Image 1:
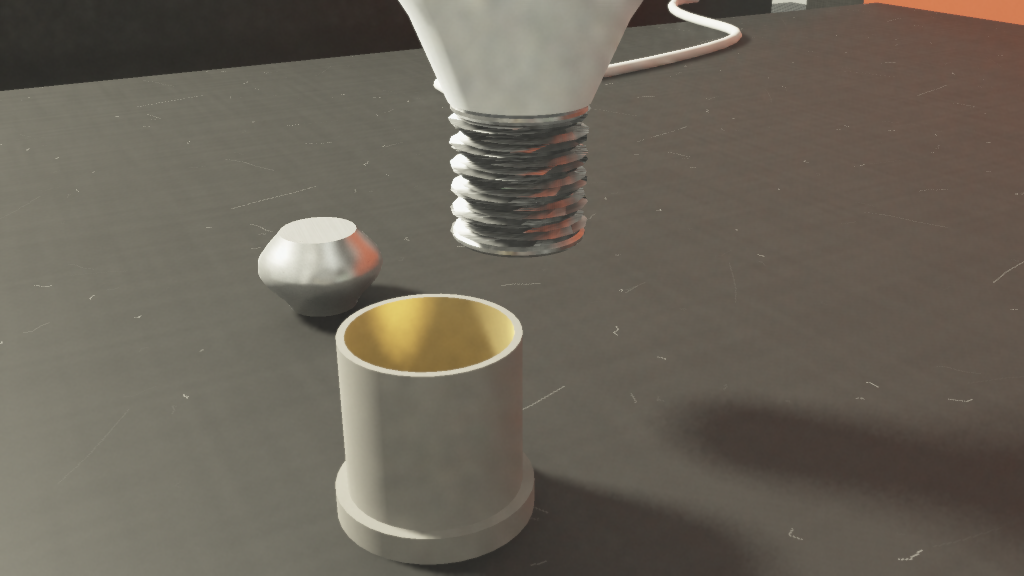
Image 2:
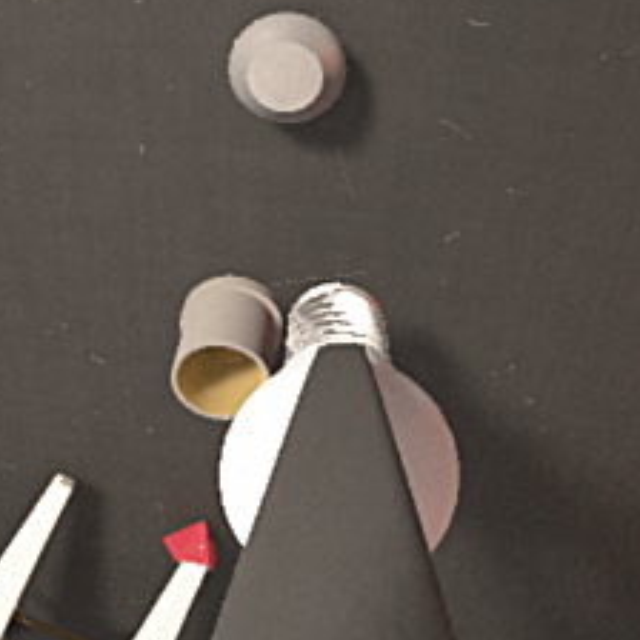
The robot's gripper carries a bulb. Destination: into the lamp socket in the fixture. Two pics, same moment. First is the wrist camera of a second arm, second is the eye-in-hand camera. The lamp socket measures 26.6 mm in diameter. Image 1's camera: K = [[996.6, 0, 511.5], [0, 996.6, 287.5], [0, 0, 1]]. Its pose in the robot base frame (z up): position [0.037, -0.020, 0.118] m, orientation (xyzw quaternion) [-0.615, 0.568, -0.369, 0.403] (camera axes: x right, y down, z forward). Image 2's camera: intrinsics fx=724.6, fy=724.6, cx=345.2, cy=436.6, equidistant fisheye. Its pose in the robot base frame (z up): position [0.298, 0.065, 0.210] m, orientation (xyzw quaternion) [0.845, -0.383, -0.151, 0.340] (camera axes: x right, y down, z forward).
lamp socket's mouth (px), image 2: [220, 382]
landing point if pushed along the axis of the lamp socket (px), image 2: [336, 318]
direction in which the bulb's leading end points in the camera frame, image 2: [-0.02, -0.68, 0.73]
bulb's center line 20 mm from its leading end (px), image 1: [519, 132]
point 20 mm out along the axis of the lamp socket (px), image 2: [211, 429]
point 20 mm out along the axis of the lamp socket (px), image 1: [424, 210]
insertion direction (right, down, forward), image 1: [0.00, 0.92, 0.40]

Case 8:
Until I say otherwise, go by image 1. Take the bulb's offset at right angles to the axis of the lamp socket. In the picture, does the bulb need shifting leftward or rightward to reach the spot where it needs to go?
It needs shifting leftward.

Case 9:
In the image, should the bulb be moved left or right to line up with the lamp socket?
Left
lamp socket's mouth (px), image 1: [429, 331]
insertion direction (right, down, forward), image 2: [-0.01, -0.69, 0.72]

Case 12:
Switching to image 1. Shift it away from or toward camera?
Toward

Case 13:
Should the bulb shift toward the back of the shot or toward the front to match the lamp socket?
Toward the front
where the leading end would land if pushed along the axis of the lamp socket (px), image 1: [518, 244]
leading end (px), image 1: [518, 235]
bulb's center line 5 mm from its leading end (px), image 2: [336, 333]
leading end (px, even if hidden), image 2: [336, 322]
